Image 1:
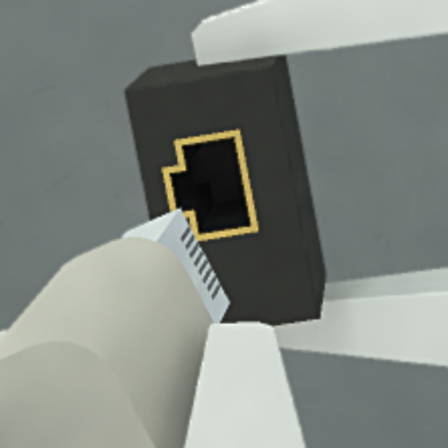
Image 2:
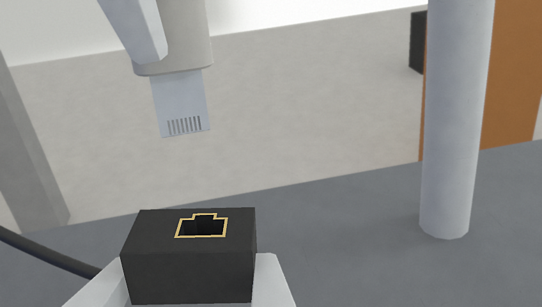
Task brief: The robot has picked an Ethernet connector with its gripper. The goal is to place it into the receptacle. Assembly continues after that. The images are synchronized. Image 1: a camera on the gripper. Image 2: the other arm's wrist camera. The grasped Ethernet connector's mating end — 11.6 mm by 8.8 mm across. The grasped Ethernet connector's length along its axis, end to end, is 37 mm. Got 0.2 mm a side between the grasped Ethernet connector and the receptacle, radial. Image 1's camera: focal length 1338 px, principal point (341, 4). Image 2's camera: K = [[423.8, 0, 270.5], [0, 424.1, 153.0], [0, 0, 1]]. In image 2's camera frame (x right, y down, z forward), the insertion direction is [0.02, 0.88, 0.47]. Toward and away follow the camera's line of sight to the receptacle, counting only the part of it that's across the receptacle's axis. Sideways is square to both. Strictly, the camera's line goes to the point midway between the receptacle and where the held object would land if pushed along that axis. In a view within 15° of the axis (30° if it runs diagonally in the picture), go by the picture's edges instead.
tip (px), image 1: (178, 266)
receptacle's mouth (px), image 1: (216, 185)
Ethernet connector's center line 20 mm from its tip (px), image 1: (124, 350)
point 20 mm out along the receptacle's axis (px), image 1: (193, 229)
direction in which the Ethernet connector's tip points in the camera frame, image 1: [0.13, -0.19, 0.97]
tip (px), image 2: (184, 130)
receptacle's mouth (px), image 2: (201, 227)
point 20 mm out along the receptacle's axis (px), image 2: (193, 163)
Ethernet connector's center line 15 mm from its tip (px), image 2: (174, 68)
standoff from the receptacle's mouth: 0.029 m
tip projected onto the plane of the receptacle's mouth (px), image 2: (197, 226)
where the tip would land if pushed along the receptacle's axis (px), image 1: (213, 196)
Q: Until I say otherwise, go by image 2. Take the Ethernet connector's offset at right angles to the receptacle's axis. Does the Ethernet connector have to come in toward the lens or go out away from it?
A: in
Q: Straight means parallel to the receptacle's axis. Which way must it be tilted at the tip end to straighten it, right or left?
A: left
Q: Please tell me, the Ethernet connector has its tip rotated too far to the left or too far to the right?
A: Too far to the right.
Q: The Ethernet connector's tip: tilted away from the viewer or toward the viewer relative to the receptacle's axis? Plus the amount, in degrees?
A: 7 degrees toward
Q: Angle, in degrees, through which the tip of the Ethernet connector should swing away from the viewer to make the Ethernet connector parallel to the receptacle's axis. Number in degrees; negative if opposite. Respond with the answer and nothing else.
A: +7
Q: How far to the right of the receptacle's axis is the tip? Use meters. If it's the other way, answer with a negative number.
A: -0.001
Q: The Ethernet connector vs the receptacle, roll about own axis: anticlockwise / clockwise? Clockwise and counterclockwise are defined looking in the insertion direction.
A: anticlockwise
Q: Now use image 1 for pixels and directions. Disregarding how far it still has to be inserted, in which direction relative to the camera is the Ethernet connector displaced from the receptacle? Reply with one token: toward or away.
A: away
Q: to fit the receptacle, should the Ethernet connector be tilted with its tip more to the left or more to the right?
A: left
